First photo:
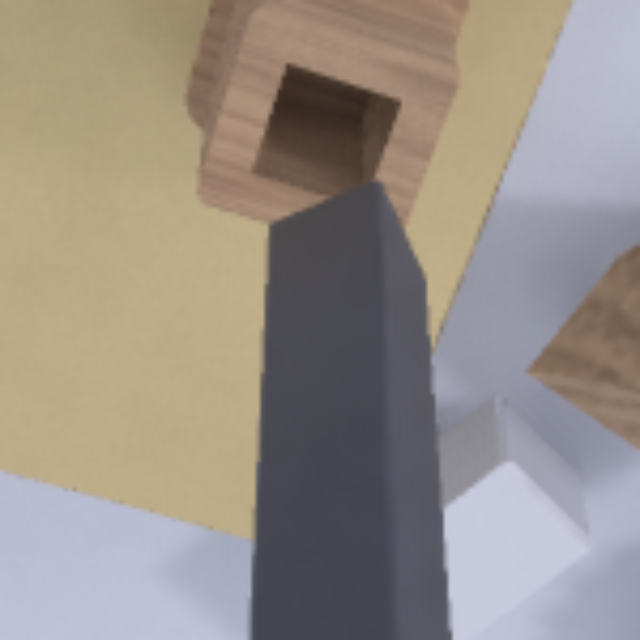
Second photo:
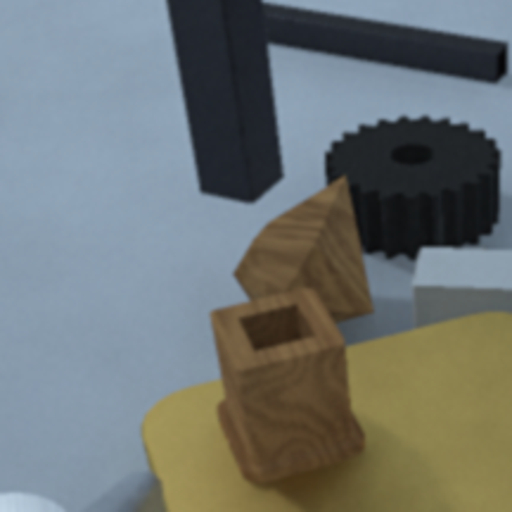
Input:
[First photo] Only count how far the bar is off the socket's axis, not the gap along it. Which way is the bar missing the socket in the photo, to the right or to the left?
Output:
It's missing it to the right.

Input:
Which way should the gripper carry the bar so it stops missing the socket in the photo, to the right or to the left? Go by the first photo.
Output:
It should carry it to the left.

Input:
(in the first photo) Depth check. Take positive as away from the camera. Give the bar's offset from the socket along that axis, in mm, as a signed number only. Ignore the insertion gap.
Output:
-1.4
